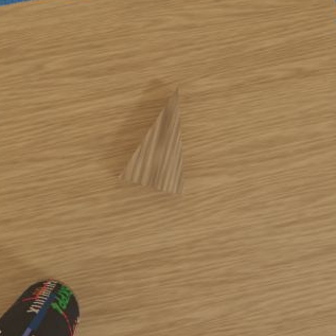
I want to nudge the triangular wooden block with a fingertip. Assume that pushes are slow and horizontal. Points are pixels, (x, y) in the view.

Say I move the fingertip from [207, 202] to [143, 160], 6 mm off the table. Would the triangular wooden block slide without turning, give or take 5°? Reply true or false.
false
